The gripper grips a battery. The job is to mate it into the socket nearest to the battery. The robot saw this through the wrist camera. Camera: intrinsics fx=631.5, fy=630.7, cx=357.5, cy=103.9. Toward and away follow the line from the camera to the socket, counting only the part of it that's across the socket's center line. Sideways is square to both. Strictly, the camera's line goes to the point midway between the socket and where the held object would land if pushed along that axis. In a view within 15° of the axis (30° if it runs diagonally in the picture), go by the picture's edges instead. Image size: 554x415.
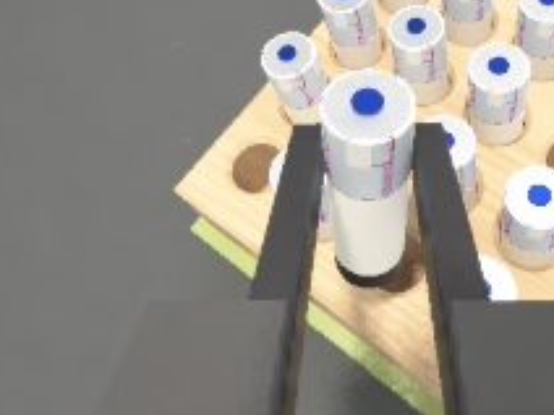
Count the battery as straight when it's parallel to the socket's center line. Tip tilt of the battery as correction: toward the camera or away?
As correction, the tip should be tilted 5° away from the camera.
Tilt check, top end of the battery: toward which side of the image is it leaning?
Right
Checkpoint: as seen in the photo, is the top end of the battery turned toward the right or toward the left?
right
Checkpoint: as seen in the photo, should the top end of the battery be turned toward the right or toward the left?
left
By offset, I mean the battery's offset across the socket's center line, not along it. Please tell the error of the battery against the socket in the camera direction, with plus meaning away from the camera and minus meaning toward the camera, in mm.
-6 mm
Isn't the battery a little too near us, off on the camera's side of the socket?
Yes
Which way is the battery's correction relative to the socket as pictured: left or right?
Right
